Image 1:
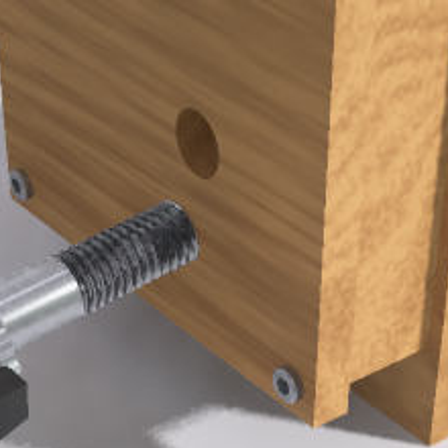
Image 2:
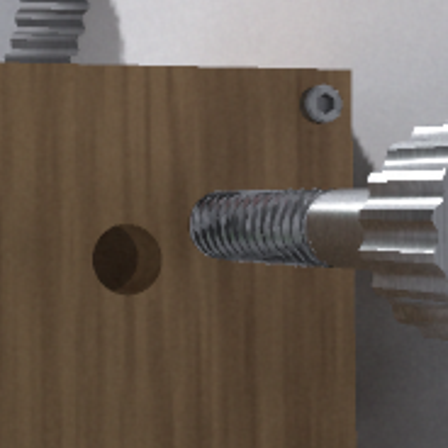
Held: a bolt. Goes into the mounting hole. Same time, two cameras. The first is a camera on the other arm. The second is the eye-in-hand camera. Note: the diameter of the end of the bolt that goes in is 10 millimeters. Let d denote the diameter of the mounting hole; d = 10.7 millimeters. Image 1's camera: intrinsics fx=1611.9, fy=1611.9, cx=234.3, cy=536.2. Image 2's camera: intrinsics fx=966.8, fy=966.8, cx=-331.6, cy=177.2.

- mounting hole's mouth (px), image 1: (196, 143)
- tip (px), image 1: (181, 229)
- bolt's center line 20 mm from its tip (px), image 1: (70, 284)
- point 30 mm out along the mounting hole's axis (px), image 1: (25, 205)
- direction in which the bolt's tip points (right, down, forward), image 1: [0.79, -0.47, 0.39]
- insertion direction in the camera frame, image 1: [0.79, -0.40, 0.46]
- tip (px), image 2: (217, 225)
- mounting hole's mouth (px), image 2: (127, 259)
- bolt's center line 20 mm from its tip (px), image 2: (333, 228)
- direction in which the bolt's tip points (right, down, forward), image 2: [-0.15, 0.03, 0.99]
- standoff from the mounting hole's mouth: 7 mm
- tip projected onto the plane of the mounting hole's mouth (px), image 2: (188, 224)
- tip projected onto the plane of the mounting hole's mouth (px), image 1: (218, 215)
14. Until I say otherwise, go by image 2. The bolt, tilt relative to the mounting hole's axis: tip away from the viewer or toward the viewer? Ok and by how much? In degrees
toward, 5.6 deg
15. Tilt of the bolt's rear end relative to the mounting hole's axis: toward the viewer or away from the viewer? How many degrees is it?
away, 5.6 deg
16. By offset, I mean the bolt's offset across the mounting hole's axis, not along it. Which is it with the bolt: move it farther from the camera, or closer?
Move it closer to the camera, 9 mm.
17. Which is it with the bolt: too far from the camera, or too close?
Too far from the camera, 9 mm.
